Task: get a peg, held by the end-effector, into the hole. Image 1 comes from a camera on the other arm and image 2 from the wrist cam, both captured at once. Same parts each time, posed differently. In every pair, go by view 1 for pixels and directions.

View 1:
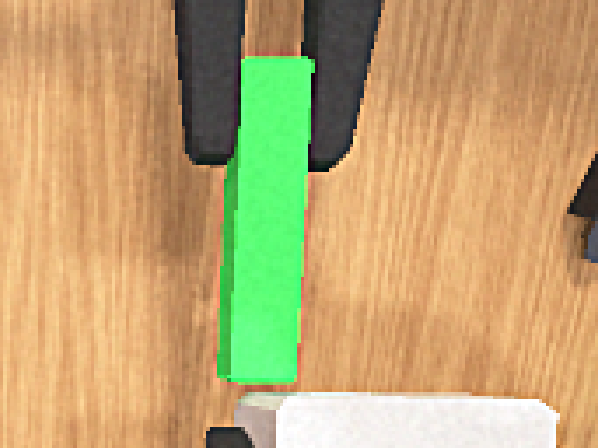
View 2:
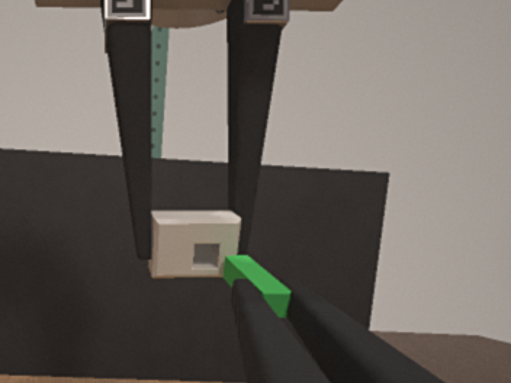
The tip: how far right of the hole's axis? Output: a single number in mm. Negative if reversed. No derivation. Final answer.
-12.1

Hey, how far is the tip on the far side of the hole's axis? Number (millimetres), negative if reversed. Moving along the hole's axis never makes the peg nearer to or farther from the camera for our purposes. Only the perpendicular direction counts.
+0.5

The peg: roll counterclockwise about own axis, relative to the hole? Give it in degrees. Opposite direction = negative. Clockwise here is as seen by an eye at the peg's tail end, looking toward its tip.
0

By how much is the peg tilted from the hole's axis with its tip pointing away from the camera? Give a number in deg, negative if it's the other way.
+2
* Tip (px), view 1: (255, 381)
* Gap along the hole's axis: 1.6 mm

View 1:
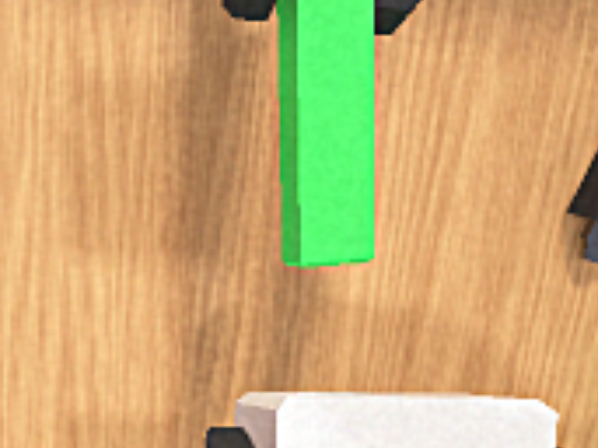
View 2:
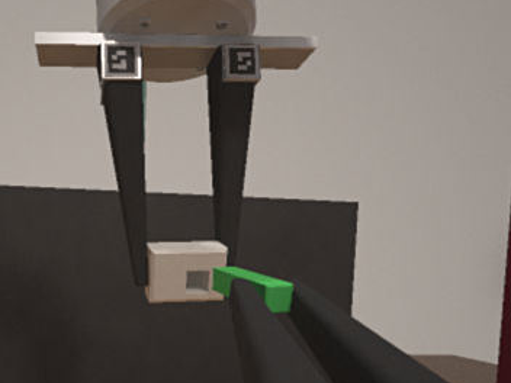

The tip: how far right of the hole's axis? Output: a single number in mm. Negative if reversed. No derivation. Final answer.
-3.1

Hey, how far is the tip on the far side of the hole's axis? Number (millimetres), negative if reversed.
-8.0

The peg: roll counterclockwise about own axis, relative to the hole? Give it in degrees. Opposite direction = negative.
0

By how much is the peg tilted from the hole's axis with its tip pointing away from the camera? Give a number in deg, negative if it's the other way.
+9
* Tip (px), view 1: (326, 264)
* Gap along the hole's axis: 16.8 mm

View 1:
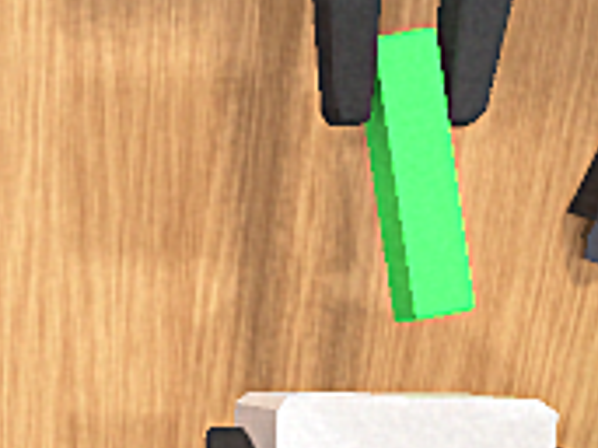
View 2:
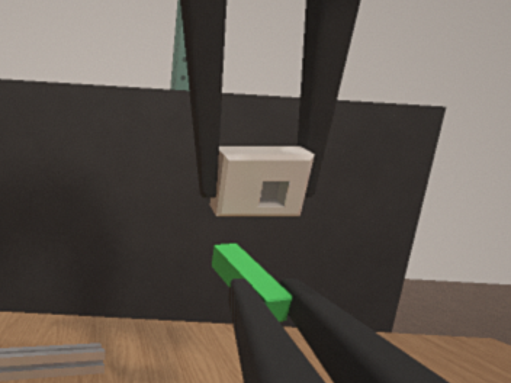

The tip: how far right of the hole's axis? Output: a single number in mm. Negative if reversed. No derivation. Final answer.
+11.7

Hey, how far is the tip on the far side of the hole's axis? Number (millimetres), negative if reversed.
+26.2

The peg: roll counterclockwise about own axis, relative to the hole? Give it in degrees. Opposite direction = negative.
0
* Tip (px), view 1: (433, 316)
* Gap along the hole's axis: 11.6 mm

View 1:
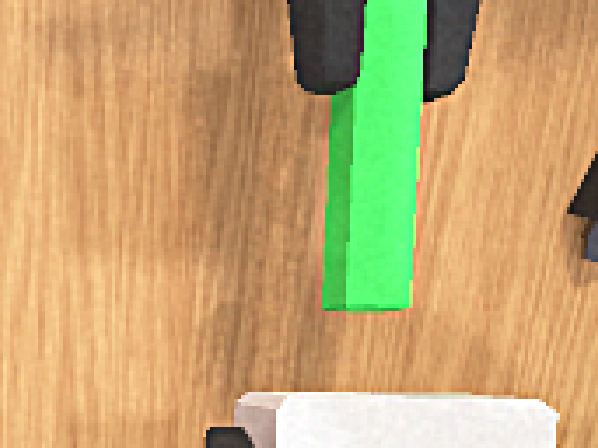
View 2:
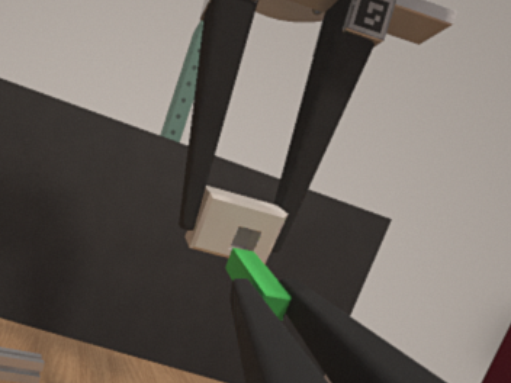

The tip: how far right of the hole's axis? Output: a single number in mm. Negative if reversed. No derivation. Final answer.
+2.1

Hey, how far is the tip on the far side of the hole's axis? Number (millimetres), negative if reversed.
+6.1

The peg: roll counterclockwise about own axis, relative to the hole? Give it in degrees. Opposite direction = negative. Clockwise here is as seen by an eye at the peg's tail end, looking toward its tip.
+4

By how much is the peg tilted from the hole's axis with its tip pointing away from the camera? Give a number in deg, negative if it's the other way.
0
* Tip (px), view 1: (364, 311)
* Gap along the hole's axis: 11.6 mm

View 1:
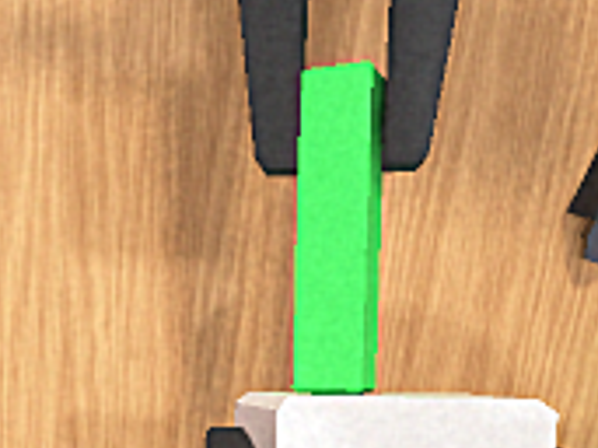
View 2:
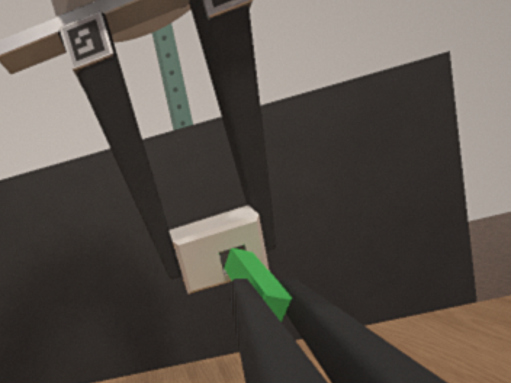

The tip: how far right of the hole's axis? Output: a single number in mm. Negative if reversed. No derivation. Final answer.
-1.4

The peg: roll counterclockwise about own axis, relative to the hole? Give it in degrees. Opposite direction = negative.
-30
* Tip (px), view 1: (334, 392)
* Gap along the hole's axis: 0.2 mm

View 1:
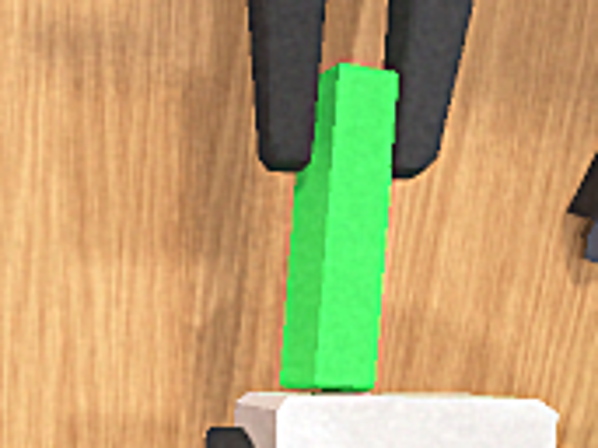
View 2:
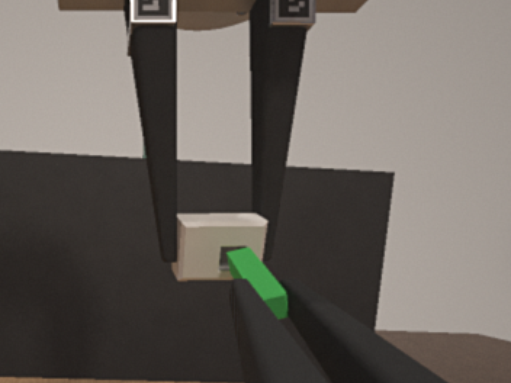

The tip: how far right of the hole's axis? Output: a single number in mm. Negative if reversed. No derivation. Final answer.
-2.6

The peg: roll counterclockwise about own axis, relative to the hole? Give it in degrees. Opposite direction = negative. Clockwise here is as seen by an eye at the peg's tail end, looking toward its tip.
+15

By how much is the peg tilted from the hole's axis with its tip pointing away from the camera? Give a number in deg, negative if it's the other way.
-4
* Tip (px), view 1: (325, 389)
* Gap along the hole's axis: 0.6 mm
